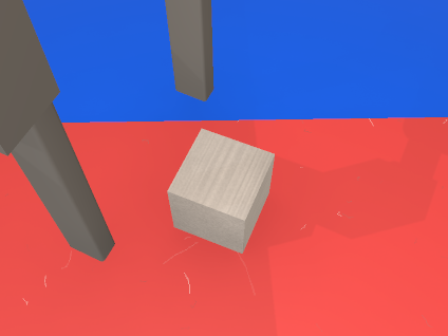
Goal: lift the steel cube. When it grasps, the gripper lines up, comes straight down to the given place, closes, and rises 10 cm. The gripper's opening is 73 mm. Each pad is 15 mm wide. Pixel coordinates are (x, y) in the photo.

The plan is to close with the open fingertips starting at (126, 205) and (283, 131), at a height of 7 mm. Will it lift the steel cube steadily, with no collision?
No.
